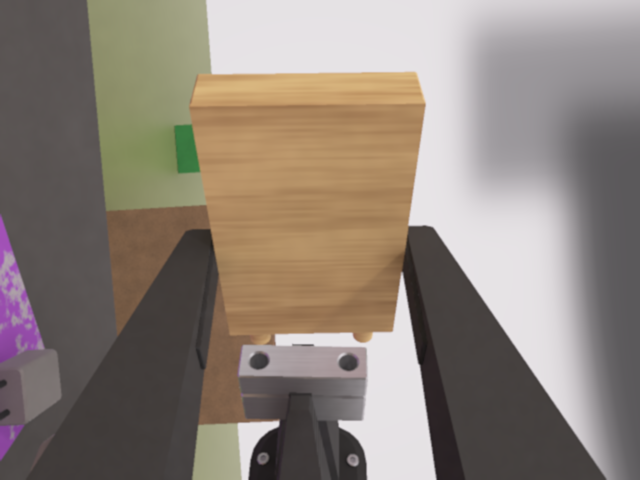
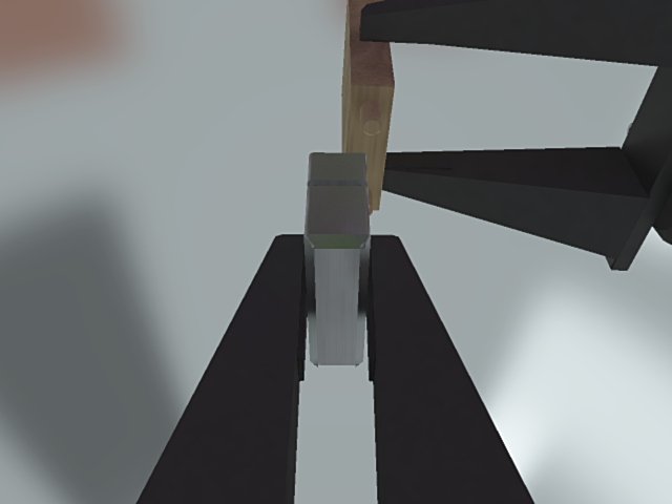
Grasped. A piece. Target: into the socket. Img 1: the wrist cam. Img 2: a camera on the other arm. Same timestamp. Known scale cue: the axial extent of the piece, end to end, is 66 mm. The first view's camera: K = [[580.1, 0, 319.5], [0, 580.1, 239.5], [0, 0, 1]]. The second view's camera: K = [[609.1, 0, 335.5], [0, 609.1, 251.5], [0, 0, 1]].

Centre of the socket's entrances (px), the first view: (303, 361)
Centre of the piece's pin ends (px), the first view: (311, 337)
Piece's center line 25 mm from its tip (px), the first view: (310, 265)
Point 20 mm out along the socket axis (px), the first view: (301, 314)
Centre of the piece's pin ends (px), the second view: (367, 172)
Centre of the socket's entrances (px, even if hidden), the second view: (337, 222)
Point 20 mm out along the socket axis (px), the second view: (337, 163)
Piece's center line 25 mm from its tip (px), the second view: (364, 113)
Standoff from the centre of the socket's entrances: 20.2 mm
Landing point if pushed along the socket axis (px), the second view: (370, 231)
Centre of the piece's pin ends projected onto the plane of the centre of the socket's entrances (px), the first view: (312, 383)
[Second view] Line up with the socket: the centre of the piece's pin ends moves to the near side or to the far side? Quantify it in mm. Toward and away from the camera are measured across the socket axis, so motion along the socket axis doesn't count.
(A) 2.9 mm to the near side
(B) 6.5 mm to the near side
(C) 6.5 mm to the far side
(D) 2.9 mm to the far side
A
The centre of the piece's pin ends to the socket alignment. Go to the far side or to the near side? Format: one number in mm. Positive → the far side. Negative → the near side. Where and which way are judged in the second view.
-2.9
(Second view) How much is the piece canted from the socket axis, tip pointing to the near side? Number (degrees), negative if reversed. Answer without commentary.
0
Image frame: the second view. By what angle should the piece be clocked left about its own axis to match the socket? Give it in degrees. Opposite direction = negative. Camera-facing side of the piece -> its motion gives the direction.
3
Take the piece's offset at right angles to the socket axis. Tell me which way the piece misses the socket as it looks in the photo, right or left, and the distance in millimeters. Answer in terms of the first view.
Right, 2.3 millimeters
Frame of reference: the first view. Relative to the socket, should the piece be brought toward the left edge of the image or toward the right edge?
It should be brought toward the left edge.
